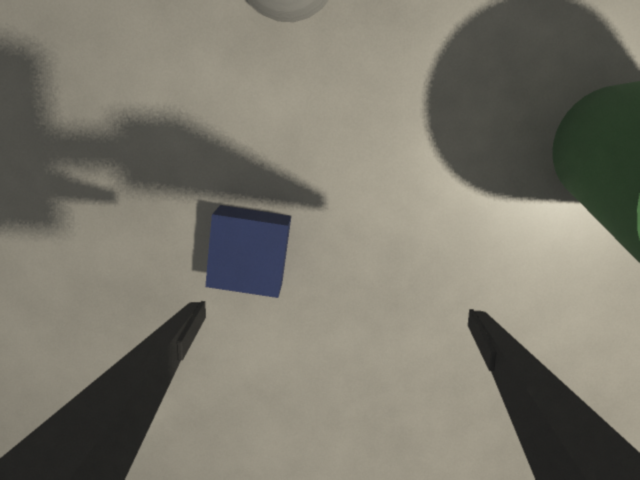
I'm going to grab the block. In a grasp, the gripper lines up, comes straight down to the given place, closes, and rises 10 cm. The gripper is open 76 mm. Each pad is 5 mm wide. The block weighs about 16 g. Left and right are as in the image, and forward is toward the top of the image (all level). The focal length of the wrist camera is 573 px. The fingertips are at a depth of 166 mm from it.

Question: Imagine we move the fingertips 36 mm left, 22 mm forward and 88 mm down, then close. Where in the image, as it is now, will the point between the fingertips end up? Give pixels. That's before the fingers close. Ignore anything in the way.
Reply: (255, 179)

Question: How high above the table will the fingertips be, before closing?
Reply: 3 mm

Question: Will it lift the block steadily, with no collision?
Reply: No

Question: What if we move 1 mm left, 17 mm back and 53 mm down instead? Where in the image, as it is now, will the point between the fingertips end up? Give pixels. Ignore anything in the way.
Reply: (334, 295)

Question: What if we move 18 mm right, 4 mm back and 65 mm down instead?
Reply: (384, 255)
